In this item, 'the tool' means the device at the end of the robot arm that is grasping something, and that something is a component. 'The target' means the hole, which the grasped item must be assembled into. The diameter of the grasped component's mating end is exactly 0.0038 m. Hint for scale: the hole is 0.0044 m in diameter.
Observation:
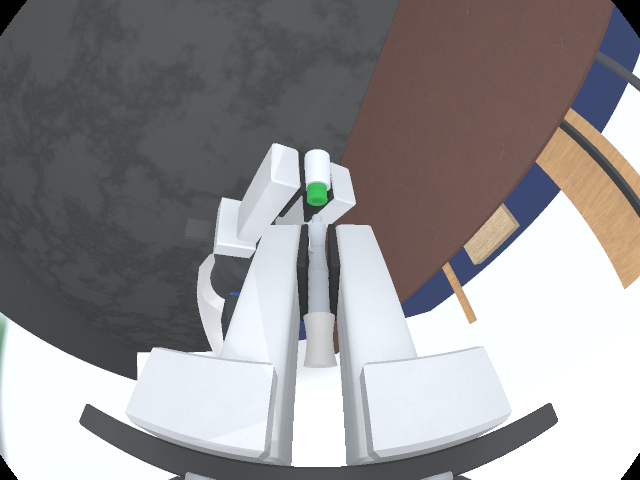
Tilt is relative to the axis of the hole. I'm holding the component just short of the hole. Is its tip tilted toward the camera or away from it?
Away from the camera.
